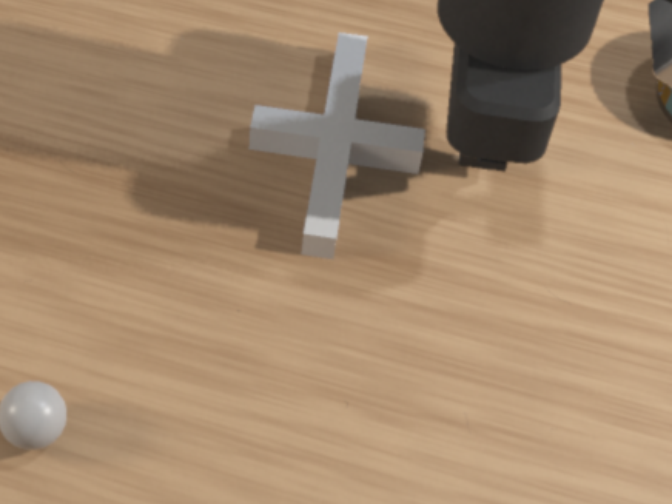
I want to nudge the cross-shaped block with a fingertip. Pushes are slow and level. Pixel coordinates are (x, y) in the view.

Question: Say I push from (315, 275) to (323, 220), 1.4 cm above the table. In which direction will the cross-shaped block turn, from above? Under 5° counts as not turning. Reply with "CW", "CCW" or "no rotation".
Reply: no rotation
